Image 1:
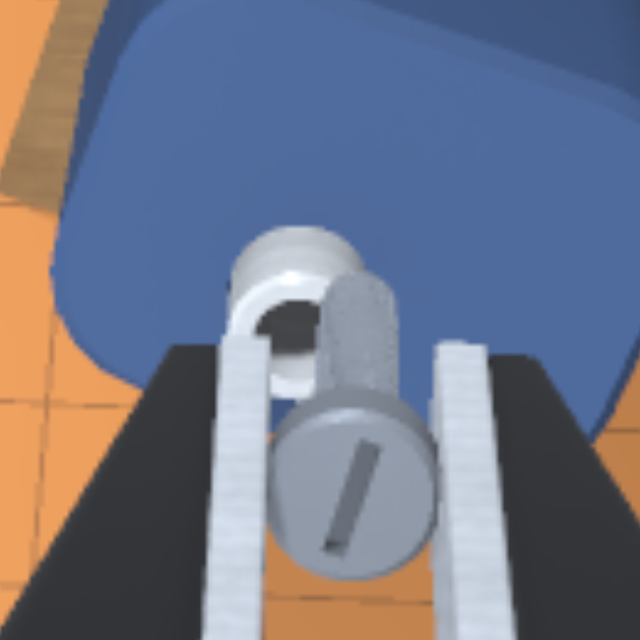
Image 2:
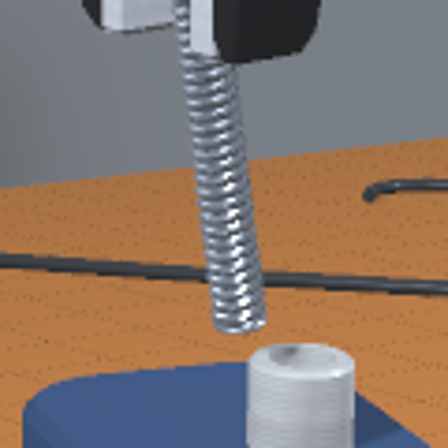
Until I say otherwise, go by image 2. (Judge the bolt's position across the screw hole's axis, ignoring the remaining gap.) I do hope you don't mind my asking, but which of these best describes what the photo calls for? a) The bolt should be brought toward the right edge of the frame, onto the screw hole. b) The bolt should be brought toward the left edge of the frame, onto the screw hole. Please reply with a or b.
a
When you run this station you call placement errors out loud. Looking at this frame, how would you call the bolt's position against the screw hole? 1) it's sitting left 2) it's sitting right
1
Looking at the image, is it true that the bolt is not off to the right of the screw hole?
Yes
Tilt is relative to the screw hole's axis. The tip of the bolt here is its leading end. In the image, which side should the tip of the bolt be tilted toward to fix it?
Left
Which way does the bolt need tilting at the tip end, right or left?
Left
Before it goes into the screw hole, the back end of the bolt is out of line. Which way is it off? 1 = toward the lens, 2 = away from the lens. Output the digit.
1
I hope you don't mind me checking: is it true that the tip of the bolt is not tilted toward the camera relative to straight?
Yes
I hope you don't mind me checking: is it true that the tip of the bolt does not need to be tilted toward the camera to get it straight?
No
